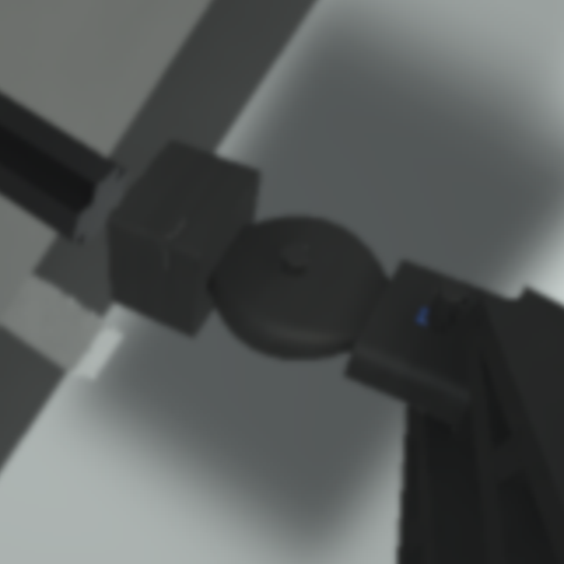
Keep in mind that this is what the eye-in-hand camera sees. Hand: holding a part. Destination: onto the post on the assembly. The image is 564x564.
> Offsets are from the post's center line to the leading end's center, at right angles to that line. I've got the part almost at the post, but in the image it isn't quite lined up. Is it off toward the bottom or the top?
top
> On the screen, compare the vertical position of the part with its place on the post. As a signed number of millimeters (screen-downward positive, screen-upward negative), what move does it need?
+1 mm
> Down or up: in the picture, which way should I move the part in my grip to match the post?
down
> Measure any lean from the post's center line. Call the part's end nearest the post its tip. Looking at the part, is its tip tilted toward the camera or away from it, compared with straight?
away
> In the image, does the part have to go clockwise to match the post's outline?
Yes.
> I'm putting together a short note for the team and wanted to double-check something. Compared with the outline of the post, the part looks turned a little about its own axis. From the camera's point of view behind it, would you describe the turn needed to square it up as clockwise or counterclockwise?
Clockwise
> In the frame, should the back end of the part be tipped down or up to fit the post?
down
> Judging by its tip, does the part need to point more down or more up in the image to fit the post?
up
